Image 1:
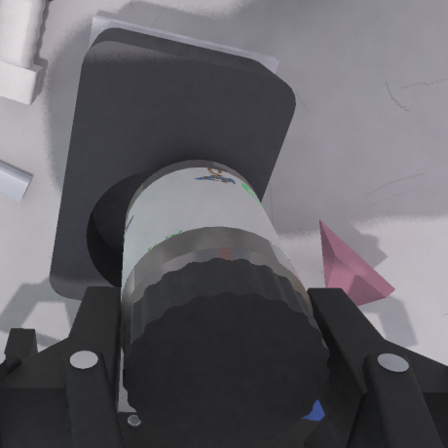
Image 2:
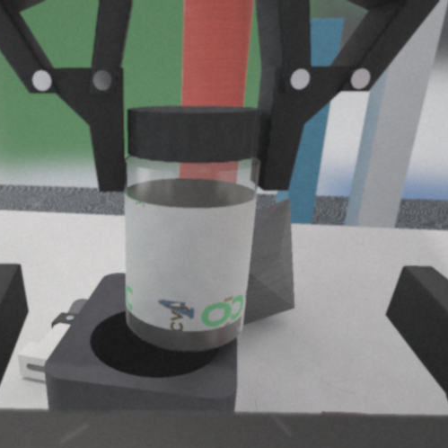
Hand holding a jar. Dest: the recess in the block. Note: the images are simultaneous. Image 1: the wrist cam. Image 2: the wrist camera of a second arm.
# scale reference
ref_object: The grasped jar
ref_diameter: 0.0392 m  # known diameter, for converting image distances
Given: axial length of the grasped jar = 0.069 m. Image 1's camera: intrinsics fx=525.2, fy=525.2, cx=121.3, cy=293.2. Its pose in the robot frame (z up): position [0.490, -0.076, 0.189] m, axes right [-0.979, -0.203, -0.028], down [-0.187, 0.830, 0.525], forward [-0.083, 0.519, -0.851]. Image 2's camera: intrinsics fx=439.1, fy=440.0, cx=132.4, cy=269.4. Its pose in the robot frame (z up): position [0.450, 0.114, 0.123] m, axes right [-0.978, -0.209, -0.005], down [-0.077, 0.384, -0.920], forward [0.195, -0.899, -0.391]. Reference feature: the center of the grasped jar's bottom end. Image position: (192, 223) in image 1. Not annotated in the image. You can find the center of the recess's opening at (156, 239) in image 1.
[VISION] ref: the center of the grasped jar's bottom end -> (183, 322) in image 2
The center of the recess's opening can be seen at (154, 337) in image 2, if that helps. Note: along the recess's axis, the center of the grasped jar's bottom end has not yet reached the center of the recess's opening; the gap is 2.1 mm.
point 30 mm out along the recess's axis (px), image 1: (159, 290)
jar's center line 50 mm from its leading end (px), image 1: (212, 320)
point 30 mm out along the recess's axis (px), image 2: (155, 252)
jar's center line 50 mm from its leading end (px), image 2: (190, 175)
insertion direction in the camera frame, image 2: [0.01, 0.92, 0.39]
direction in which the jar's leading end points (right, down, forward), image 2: [0.01, 0.92, 0.39]
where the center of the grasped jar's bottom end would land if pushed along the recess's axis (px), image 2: (183, 328)
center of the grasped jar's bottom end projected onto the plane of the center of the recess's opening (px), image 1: (191, 220)
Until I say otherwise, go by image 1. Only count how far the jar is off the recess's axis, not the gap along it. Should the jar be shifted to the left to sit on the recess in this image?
Yes
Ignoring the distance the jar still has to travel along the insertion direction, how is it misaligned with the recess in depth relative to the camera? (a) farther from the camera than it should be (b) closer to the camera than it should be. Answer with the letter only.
b
